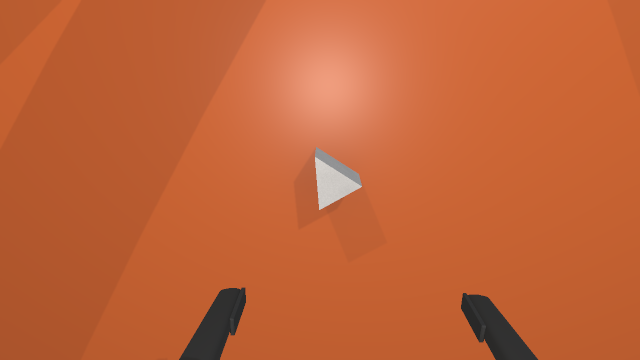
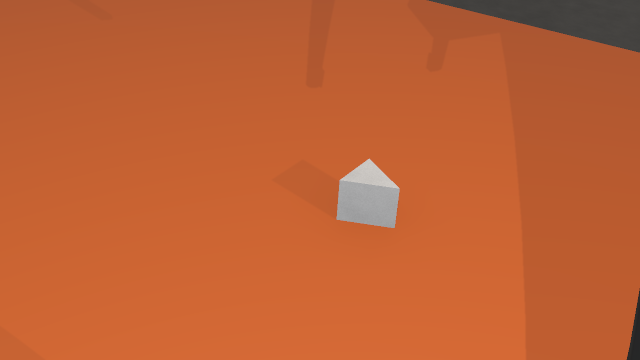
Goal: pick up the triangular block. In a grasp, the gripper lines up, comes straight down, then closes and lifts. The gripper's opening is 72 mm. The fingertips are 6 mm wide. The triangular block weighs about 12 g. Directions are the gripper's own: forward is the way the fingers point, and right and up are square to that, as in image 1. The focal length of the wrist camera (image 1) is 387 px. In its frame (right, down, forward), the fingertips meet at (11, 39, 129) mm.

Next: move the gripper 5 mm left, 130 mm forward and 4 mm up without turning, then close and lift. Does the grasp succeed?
Yes.

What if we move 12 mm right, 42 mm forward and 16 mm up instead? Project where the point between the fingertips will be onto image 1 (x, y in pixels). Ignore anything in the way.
(377, 208)

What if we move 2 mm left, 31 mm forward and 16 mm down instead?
(342, 287)

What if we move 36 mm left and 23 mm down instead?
(248, 350)
